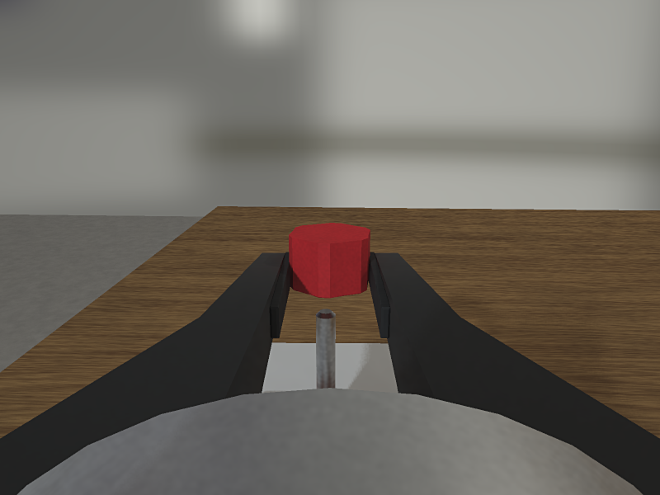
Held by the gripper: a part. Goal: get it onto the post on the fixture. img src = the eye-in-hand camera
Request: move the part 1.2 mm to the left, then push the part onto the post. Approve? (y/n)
Yes. It's already straight, so go ahead.
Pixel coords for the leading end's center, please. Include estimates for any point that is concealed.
(330, 283)
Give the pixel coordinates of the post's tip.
(325, 311)
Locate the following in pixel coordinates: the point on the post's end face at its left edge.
(319, 311)
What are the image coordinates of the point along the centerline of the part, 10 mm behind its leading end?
(330, 247)
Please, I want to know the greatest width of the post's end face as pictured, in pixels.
12
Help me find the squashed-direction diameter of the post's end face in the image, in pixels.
5
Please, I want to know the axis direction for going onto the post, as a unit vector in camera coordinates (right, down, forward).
[0.00, 0.96, 0.27]
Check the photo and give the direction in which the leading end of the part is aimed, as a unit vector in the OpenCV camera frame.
[0.00, 0.96, 0.27]
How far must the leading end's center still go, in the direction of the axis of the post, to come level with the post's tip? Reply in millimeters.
7.9 mm
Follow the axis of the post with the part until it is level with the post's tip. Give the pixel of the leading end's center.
(330, 311)
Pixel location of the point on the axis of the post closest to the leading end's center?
(325, 283)
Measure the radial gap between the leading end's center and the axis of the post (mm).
1.2
